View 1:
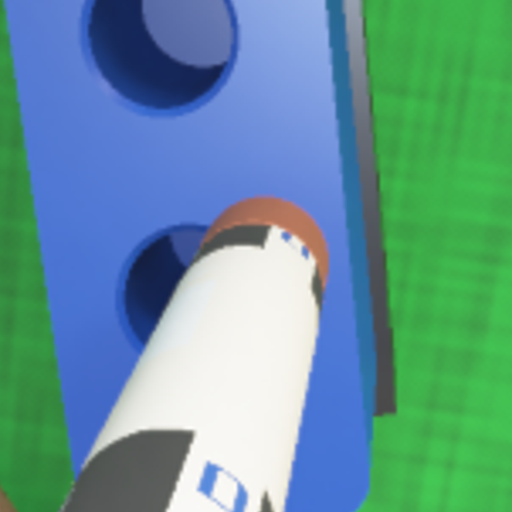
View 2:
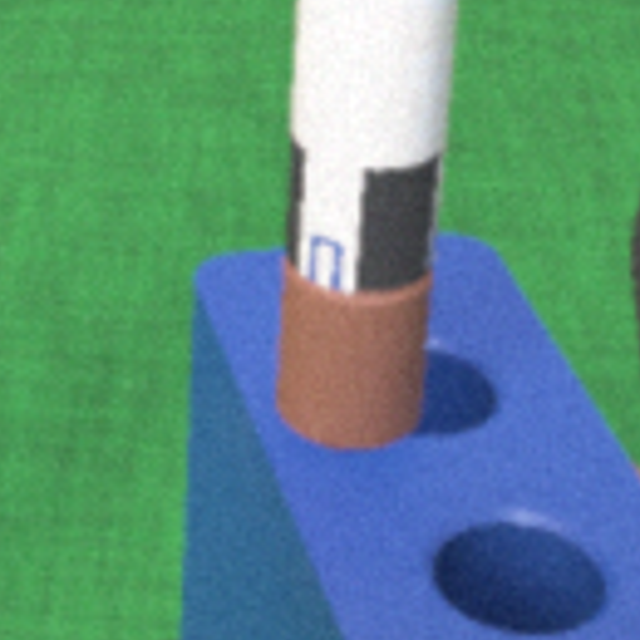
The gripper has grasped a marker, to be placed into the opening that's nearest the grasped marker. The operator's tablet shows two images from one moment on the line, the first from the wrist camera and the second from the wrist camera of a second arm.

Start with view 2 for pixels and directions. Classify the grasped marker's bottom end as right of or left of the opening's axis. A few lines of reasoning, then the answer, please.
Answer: Leading end at x=347, y=415, opening at x=420, y=384
Gap along the axis ≈ 0.1 mm
Pushed straight in, it lands at x=347, y=416
Its miss has a component of 70.3 px left
Scale that way ≈ 12.89 px/mm
Offset = 70.3 / 12.89 = 5.5 mm
Final answer: Left
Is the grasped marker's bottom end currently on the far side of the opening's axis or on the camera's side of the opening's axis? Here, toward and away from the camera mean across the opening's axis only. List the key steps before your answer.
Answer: View 2: leading end at x=347, y=415, opening at x=420, y=384
View 1: leading end at x=265, y=259, opening at x=191, y=301
Let g be the gap along the axis, d the offset away from view 2's camera, and s the offset to the right in view 2
s ≈ -5.5 mm
In view 2 it looks -3.0 mm out along the axis: 0.82 g + 0.57 d + 0.01 s = -3.0
In view 1 it looks -6.2 mm out along the axis: 0.22 g + 0.95 d + 0.21 s = -6.2
Solving: g = 0.1 mm, d = -5.3 mm
Final answer: Camera's side
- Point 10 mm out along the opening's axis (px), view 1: x=180, y=325
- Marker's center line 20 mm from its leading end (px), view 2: x=363, y=192
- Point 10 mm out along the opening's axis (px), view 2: x=429, y=277
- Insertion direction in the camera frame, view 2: [-0.02, 0.91, 0.42]
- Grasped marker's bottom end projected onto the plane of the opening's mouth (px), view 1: x=265, y=259
